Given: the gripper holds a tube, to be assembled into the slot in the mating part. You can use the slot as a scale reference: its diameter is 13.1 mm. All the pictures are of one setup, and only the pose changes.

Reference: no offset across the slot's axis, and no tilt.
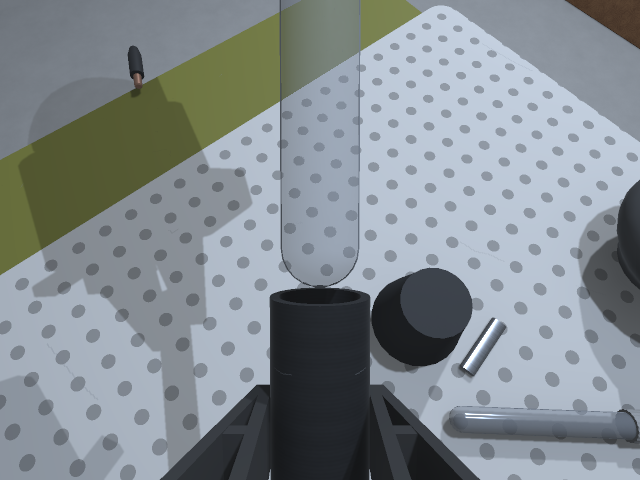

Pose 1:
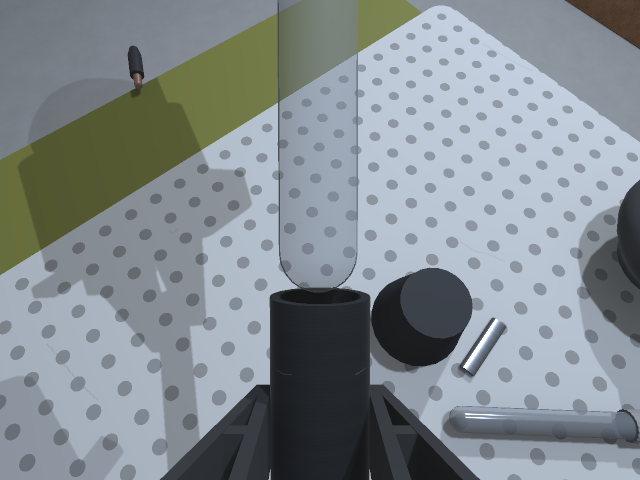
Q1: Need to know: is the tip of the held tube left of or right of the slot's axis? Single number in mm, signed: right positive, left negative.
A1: -0.3
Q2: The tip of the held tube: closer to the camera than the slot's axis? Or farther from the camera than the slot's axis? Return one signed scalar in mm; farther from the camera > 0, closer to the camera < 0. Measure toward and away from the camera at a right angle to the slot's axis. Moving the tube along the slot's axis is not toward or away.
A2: -0.1
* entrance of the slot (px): [320, 295]

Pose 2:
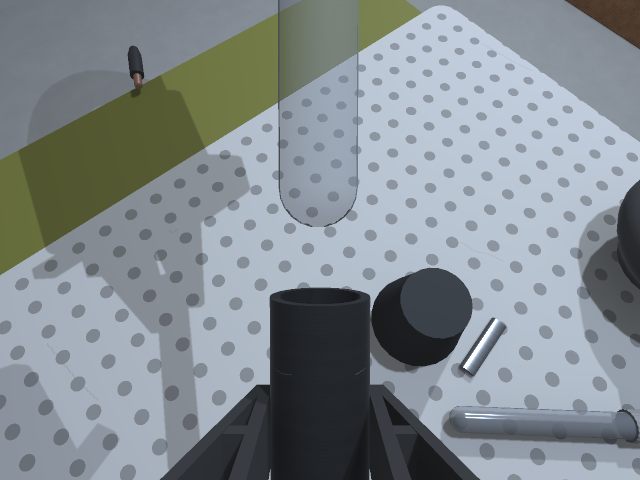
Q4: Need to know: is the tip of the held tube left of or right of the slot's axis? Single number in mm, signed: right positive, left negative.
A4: -0.3
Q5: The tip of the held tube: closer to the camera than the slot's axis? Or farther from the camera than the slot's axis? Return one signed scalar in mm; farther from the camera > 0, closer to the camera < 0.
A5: 0.1
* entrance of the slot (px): [320, 295]

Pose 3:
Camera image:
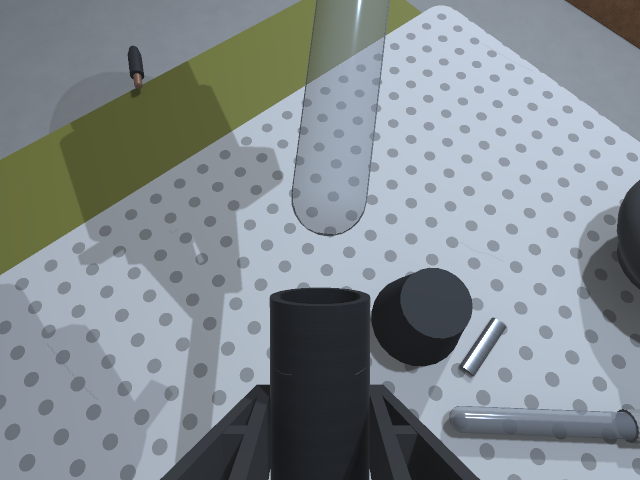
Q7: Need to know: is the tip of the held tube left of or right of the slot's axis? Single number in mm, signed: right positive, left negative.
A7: 0.7
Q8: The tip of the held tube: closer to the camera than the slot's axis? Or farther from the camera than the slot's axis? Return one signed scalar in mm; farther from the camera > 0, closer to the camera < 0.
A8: 1.7
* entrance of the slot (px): [320, 295]
